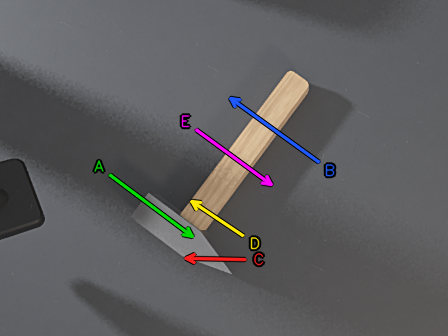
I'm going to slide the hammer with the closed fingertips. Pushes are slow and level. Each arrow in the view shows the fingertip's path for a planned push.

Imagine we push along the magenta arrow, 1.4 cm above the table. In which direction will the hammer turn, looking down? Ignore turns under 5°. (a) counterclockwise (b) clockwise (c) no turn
b

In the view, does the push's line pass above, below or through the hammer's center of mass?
Above it

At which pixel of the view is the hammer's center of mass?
(187, 223)

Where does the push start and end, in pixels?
From (196, 130) to (271, 184)
